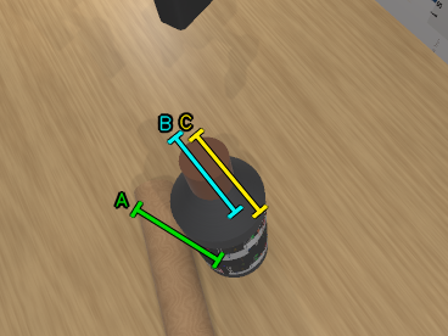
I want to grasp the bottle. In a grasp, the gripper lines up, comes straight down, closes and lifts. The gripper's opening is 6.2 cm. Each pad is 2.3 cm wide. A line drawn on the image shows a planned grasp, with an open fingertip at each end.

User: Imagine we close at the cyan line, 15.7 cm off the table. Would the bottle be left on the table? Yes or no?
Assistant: No
